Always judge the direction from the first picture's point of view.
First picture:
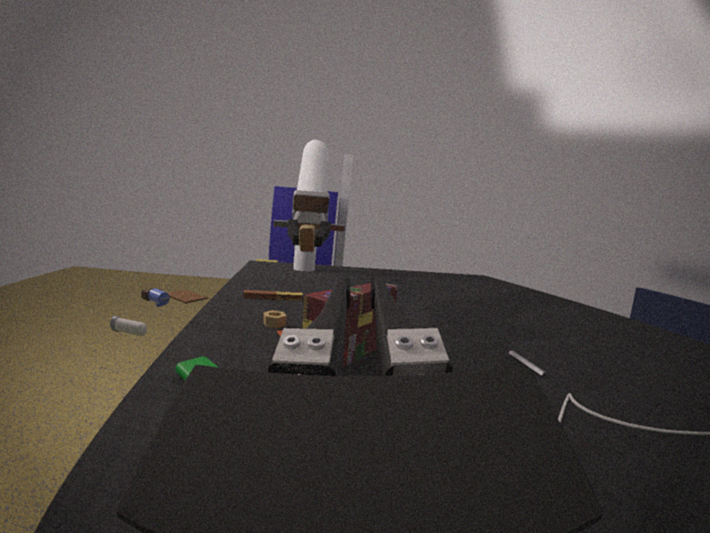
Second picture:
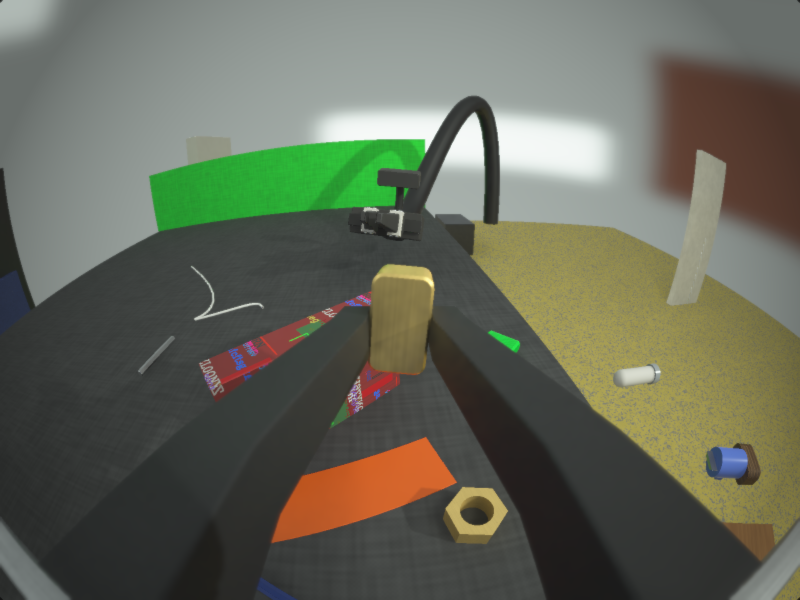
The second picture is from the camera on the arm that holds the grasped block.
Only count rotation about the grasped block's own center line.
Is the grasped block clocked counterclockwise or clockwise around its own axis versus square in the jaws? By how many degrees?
counterclockwise, 5 deg

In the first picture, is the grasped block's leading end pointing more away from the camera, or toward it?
toward
